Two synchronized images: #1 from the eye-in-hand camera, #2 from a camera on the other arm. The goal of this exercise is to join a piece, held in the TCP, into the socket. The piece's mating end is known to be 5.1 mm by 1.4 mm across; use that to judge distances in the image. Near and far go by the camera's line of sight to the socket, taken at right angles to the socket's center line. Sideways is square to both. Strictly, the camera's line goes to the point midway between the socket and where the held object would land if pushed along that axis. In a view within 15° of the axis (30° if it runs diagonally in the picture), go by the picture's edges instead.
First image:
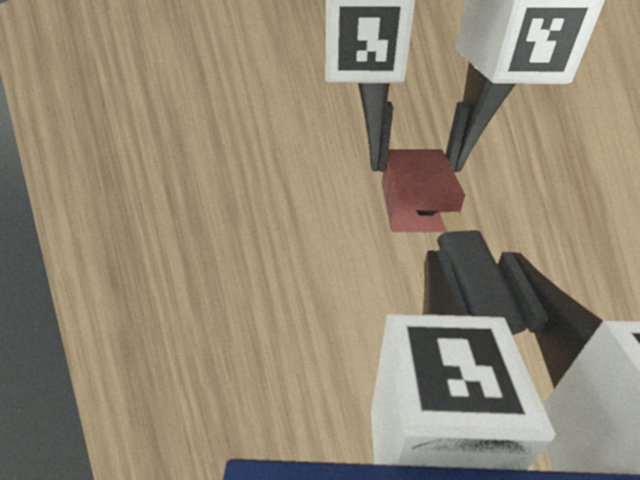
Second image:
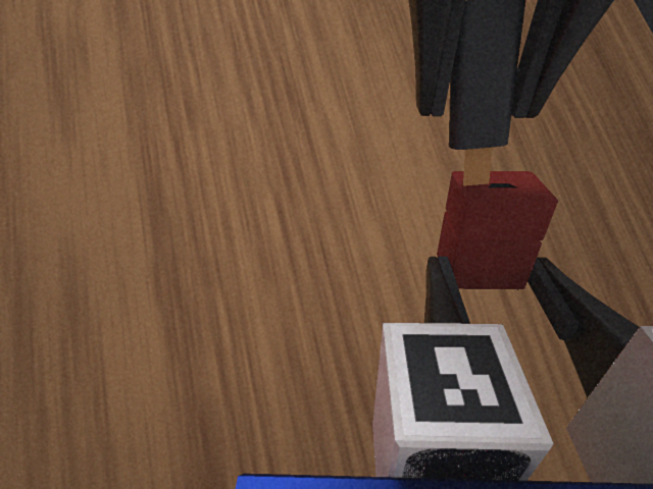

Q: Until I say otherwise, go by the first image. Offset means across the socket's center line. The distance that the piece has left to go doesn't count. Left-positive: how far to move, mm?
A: 5.1 mm
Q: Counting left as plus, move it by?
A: 5.1 mm
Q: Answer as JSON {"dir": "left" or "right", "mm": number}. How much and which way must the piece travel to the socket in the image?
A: {"dir": "left", "mm": 5.1}
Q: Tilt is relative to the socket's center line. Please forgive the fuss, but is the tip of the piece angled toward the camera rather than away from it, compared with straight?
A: Yes
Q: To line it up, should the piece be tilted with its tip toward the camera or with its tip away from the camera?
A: Tilt it 9° with its tip away from the camera.
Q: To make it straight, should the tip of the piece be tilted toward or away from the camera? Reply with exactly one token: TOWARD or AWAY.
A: AWAY
